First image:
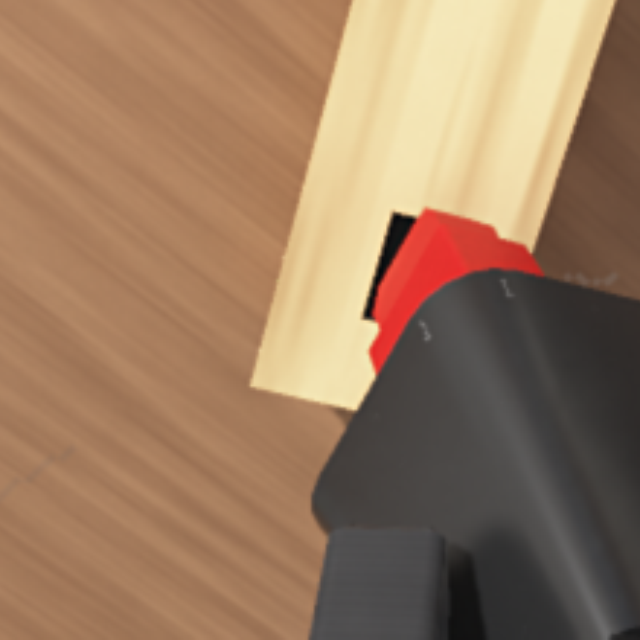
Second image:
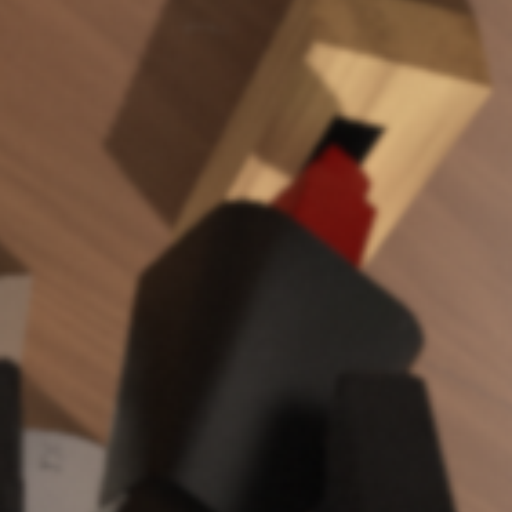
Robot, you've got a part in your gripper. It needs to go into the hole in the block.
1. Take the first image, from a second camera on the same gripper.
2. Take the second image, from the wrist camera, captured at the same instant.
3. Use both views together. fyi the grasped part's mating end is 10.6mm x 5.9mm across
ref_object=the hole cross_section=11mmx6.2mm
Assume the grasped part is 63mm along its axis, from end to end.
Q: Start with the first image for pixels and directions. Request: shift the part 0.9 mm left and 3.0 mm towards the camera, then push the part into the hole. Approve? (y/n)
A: No. That move goes the wrong way. Swing the part's rear end 20° left and 4° towards the camera, pivoting on its leading end. Twist it 13° counterclockwise, as seen from its rear end. Shift the part 0.9 mm left and 3.0 mm away from the camera. Then slide it straight in.
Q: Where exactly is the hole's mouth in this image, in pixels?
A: (412,274)
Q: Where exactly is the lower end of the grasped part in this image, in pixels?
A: (425,252)
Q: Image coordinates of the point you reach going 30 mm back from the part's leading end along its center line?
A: (550,519)
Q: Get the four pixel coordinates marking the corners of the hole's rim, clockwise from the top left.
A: (392,210), (464,228), (431,335), (360,319)
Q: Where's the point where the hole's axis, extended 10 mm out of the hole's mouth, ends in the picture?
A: (403,345)
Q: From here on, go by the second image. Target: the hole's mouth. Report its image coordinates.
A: (341,151)
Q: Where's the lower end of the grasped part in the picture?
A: (327,176)
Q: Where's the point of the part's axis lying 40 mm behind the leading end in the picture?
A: (204,482)
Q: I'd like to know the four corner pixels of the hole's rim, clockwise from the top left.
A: (334,113), (388,127), (348,187), (296,175)
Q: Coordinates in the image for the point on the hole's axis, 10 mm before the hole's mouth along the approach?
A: (348,226)
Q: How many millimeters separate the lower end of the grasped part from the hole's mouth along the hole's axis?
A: 1.2 mm
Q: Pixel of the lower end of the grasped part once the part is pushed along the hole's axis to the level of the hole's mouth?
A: (327,167)
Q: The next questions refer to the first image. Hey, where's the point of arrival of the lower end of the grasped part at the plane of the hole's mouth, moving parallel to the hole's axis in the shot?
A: (426,244)
